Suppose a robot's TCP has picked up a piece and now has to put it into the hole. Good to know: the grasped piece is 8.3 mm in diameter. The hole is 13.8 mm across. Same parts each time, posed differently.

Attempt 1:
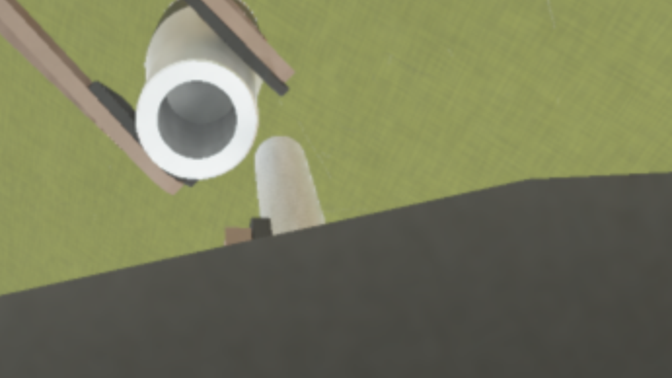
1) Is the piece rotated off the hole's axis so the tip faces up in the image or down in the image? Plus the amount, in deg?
Down, 2°

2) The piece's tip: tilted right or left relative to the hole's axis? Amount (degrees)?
Left, 1°

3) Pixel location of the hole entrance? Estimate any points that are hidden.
(197, 120)

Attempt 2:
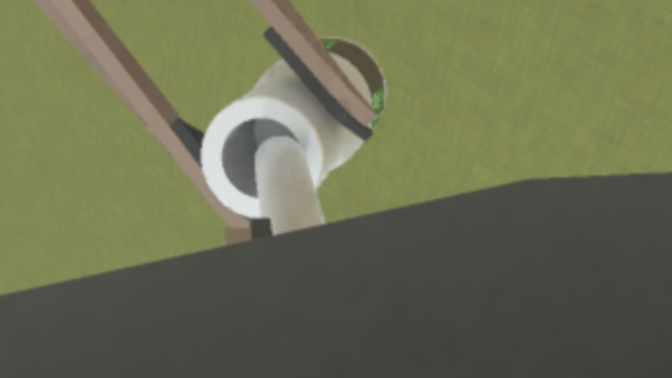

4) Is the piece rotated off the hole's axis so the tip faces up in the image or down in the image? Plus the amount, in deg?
Up, 1°

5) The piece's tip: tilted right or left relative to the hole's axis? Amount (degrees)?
Left, 12°

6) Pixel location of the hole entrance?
(261, 158)

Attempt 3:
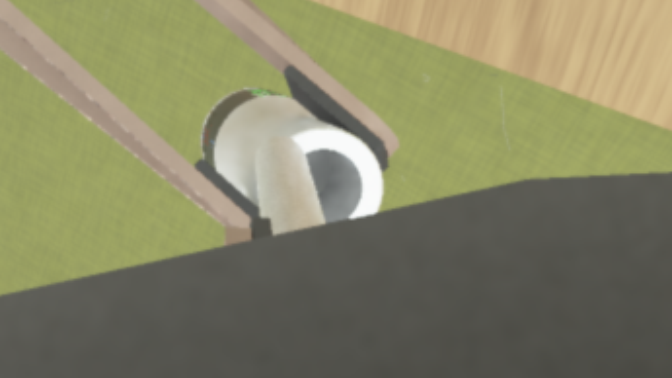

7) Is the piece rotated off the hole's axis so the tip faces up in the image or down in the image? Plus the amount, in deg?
Up, 5°

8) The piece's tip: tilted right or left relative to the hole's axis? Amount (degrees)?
Right, 6°

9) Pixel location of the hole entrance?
(323, 188)

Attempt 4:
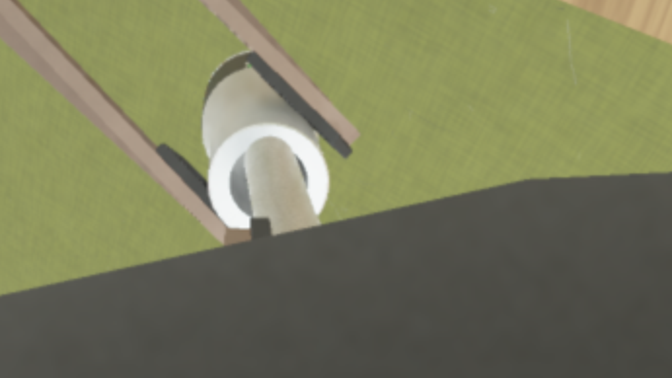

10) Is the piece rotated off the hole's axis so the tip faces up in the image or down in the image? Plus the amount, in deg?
0°

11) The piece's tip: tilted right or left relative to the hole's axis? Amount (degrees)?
Left, 1°

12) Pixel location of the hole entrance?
(268, 183)

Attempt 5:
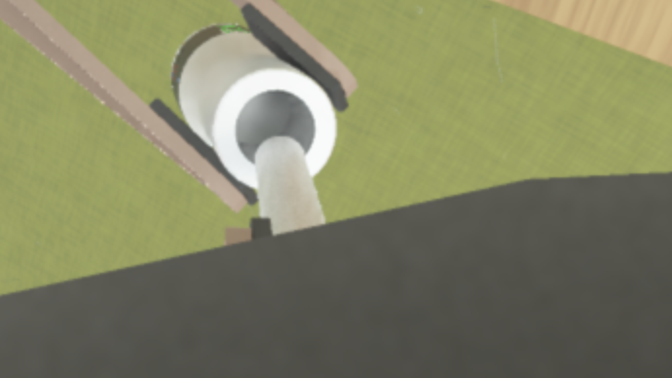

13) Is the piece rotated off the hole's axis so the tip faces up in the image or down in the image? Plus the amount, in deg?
Up, 2°

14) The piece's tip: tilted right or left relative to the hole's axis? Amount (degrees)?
Right, 5°

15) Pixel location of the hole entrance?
(275, 130)

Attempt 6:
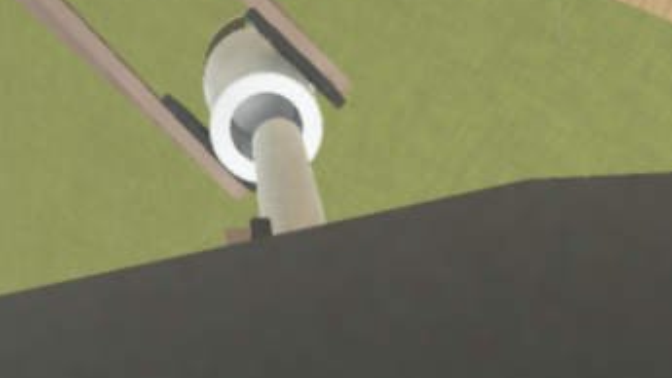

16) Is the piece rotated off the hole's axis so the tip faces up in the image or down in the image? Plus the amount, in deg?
Up, 2°

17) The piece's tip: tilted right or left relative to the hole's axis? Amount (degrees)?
0°

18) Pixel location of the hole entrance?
(266, 128)

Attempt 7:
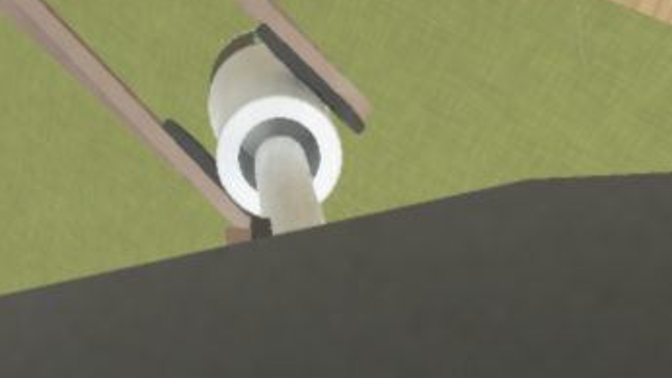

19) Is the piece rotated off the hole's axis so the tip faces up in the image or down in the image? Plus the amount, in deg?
0°

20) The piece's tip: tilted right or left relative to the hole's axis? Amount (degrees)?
0°

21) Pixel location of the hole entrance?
(279, 158)

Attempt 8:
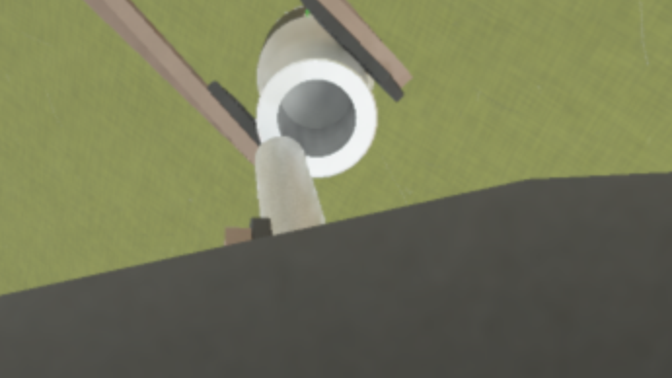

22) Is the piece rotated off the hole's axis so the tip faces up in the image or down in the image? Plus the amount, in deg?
0°

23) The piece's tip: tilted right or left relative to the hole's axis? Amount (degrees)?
Left, 3°

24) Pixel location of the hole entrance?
(316, 118)
